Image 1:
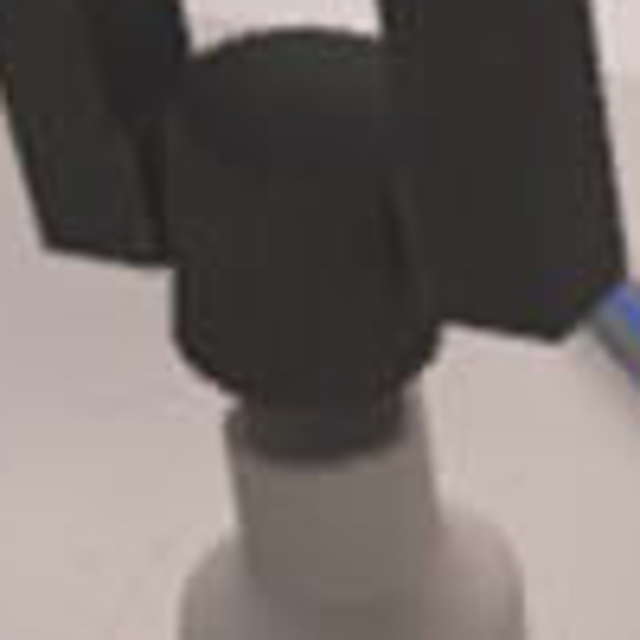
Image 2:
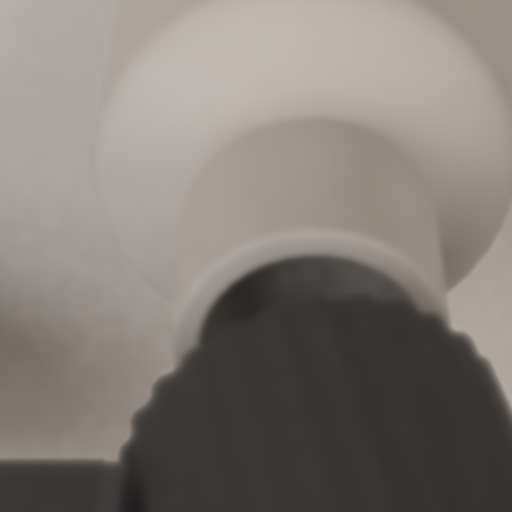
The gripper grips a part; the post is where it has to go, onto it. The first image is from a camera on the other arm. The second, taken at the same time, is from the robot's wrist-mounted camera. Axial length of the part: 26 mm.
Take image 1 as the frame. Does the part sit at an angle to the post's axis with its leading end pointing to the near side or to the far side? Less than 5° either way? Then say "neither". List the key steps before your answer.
If it were straight, the part would be seen about 58° from end-on
It's seen about 51° from end-on
Its back end leans 58 - 51 = 7° to the near side, so its leading end points to the far side
Answer: Far side
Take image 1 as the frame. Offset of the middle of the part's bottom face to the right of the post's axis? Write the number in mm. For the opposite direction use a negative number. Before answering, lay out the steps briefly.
Leading end at [308, 325], post at [324, 412]
Gap along the axis ≈ 10.8 mm
Pushed straight on, it lands at [322, 414]
Its miss has a component of 2.6 px left
Scale that way ≈ 10.14 px/mm
Offset = 2.6 / 10.14 = 0.3 mm
Answer: -0.3
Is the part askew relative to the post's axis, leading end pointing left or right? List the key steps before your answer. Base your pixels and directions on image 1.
Leading end at [308, 325]
20 mm back along its center line: [315, 158]
If it were straight, that would be at [282, 146]
The difference has a component of 31.0 px right
At about 10.93 px/mm, that's 31.0 / 10.93 = 2.8 mm
Its back end leans asin(2.8 / 20) = 8° that way, so its leading end points left
Answer: Left
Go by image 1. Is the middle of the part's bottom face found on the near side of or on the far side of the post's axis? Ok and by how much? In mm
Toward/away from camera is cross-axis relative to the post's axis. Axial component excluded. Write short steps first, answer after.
Image 1: leading end at [308, 325], post at [324, 412]
Image 2: leading end at [315, 456], post at [312, 348]
Let g be the gap along the axis, d the offset away from image 1's camera, and s the offset to the right in image 1
s ≈ -0.3 mm
In image 1 it looks 8.7 mm out along the axis: 0.82 g + 0.57 d = 8.7
In image 2 it looks 7.1 mm out along the axis: 0.63 g - 0.59 d - 0.5 s = 7.1
Solving: g = 10.8 mm, d = -0.3 mm
Answer: Near side, 0.3 mm
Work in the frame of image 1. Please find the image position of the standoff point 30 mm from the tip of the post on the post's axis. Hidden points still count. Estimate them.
[285, 152]
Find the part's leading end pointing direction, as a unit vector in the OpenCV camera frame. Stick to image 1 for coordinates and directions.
[-0.16, 0.78, 0.60]
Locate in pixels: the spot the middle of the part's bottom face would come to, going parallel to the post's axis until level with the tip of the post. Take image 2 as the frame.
[313, 353]
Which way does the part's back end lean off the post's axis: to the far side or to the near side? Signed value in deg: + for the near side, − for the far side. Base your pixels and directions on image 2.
0
